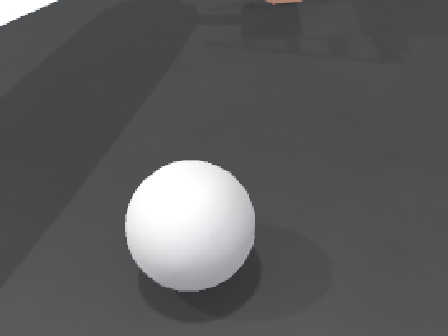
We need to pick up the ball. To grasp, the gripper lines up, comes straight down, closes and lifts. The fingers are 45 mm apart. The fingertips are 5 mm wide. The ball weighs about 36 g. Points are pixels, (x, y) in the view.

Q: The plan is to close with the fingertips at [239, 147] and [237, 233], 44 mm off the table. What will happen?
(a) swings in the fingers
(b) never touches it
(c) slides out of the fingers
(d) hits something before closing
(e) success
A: b
